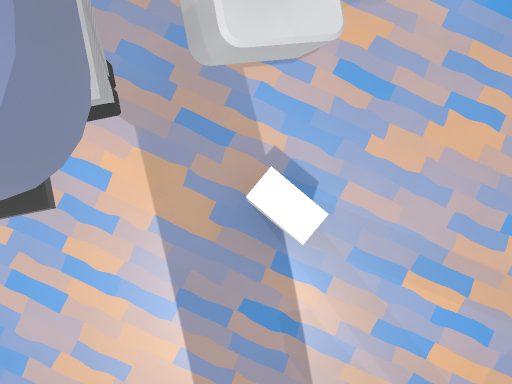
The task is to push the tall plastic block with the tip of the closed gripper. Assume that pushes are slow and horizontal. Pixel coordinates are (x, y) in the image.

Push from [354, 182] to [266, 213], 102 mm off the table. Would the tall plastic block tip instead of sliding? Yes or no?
Yes
